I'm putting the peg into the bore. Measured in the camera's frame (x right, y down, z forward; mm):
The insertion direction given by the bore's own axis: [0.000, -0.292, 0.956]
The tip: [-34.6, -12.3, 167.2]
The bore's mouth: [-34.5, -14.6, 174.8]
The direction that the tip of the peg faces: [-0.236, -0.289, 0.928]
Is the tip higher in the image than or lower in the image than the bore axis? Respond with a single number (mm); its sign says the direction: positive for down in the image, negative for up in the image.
0
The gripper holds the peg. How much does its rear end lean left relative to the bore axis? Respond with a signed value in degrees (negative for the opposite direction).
-14
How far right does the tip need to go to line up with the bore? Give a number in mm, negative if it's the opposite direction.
0
